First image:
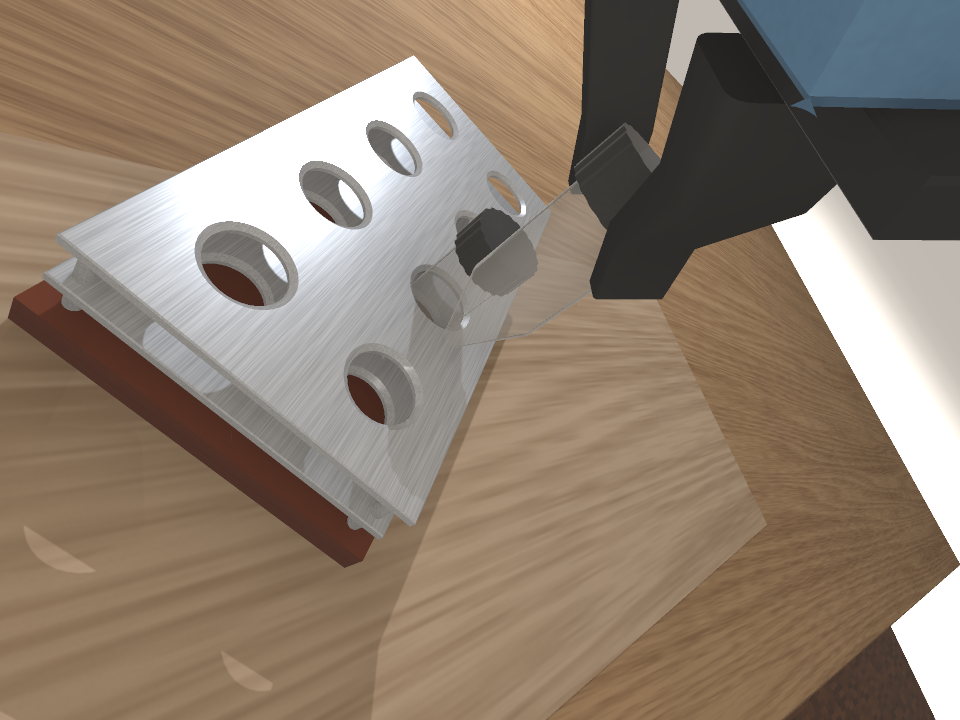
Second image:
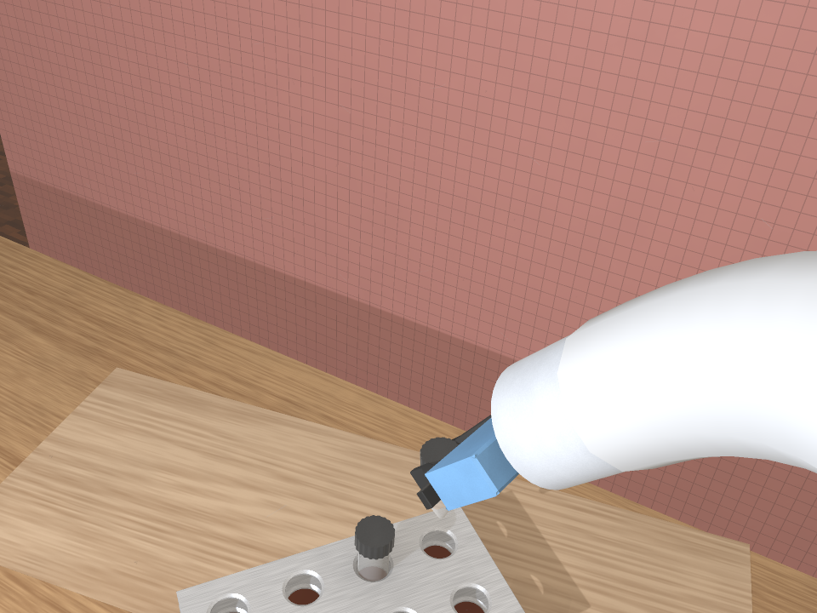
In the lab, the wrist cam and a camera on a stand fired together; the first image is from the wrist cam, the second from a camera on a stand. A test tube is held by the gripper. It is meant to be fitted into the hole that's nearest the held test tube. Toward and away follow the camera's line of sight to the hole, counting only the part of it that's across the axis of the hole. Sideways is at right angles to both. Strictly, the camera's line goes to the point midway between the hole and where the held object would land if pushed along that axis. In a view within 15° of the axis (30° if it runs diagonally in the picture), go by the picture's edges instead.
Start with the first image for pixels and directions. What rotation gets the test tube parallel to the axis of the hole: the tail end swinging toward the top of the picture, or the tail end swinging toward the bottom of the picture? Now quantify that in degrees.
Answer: down, 1°
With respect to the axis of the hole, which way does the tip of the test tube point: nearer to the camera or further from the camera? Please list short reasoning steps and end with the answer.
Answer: If it were straight, the test tube would be seen about 52° from end-on
It's seen about 57° from end-on
Its tail end leans 57 - 52 = 5° further from the camera, so its tip points nearer to the camera
Answer: nearer
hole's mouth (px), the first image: x=385, y=385
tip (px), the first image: x=451, y=338
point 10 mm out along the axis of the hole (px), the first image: x=405, y=371
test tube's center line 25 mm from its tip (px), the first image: x=521, y=285
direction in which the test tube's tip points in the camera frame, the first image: [-0.69, 0.50, 0.53]
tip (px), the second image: x=441, y=515
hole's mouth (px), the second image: x=438, y=542
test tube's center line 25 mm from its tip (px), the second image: x=441, y=491
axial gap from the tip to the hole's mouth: 30.1 mm
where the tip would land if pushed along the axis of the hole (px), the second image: x=437, y=542
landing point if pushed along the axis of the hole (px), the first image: x=387, y=384
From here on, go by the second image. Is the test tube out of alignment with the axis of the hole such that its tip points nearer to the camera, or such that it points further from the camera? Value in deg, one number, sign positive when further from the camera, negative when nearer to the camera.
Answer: 3
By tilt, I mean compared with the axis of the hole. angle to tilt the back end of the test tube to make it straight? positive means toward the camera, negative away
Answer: -3°
